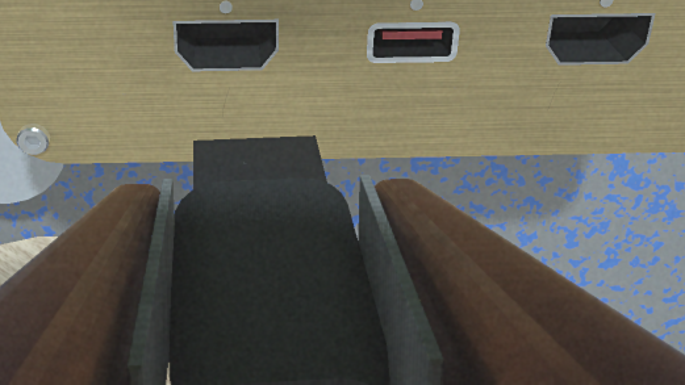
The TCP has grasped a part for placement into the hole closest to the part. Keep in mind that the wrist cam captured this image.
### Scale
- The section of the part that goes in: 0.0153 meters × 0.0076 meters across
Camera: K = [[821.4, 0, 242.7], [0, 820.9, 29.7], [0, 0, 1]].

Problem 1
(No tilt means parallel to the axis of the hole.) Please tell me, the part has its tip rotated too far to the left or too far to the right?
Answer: Too far to the left.
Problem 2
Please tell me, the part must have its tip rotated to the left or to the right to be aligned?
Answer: To the right.
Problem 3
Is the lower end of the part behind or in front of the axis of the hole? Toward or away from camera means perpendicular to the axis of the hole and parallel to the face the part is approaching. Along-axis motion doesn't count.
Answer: behind
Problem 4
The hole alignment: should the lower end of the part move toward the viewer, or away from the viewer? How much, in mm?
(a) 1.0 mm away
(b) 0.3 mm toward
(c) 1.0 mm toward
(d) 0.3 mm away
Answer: c
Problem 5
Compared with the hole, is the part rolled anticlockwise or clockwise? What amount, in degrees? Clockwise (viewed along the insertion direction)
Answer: 0°
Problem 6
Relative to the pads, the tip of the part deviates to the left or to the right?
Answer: left
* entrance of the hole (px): x=226, y=45
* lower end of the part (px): x=254, y=162
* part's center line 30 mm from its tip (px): x=276, y=346
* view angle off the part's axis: 35°
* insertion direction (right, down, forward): [-0.02, -0.43, 0.90]
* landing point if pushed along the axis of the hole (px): x=248, y=50
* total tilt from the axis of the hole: 2°
